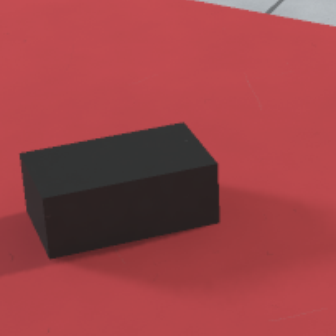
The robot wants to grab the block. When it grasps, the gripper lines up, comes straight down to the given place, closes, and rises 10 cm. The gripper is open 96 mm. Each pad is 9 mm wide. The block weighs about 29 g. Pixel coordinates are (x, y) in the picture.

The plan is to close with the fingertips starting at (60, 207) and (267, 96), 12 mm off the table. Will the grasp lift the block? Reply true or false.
false
